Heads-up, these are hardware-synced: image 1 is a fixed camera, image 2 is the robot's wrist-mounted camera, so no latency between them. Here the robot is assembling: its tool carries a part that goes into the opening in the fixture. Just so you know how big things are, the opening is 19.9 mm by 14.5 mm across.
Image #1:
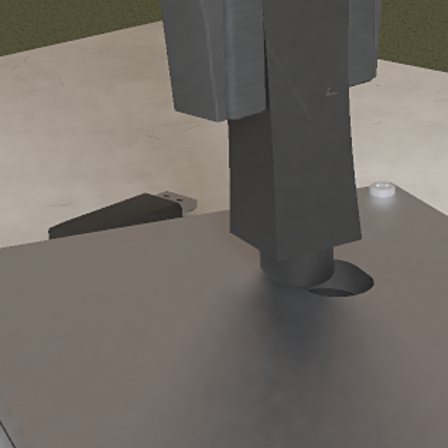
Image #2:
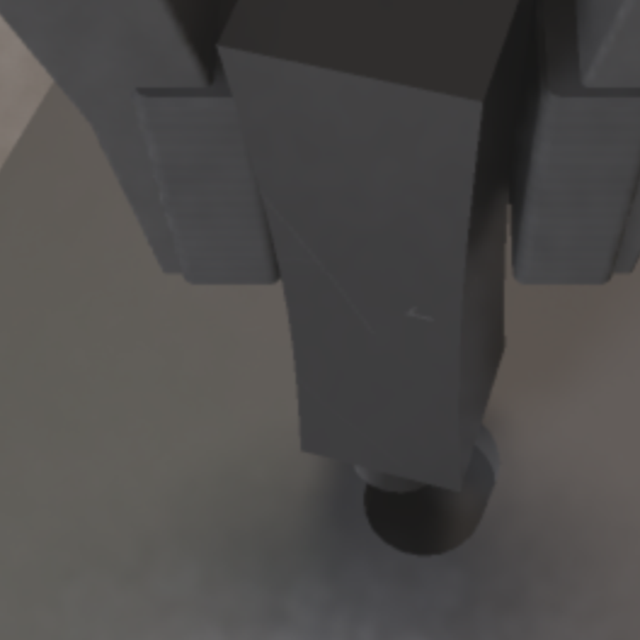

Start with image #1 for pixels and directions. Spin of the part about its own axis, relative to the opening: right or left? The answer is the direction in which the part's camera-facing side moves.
Right
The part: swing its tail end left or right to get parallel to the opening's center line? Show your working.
Bottom at x=296, y=271
50 mm back along its center line: x=282, y=19
If it were straight, that would be at x=294, y=19
The difference has a component of 11.8 px left
At about 5.47 px/mm, that's 11.8 / 5.47 = 2.2 mm
Its tail end leans asin(2.2 / 50) = 3° that way, so its bottom points right
So: Right
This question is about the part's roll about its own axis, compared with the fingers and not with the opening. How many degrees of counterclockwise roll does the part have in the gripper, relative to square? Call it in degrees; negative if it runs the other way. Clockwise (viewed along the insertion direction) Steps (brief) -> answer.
Across its bottom, its midline runs from x=271, y=278 to x=321, y=264
Square in the fingers, that would run from x=276, y=280 to x=316, y=262
So it's rolled about 17° clockwise
So: -17
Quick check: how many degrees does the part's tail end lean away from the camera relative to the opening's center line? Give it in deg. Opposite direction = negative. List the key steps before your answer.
If it were straight, the part would be seen about 67° from end-on
It's seen about 68° from end-on
Its tail end leans 68 - 67 = 1° away from the camera, so its bottom points towards the camera
So: 1
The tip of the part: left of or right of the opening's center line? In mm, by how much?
6.7 mm left
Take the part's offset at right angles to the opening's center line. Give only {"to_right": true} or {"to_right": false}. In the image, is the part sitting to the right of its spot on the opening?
{"to_right": false}
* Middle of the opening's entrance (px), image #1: x=330, y=277
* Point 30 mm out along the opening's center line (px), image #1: x=331, y=130
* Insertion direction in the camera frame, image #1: [-0.01, 0.92, 0.40]
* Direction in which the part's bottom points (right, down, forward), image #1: [0.03, 0.92, 0.39]
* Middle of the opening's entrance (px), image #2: x=432, y=480
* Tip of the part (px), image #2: x=405, y=431
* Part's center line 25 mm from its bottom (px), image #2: x=401, y=307
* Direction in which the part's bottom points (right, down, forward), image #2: [0.02, 0.37, 0.93]
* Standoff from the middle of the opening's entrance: 0.5 mm
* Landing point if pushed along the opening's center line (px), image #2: x=405, y=433
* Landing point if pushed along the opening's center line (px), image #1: x=297, y=273
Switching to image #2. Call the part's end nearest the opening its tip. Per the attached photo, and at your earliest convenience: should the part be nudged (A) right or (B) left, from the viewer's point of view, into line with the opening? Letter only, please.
A
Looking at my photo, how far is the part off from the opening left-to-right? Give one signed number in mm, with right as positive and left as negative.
-3.4 mm
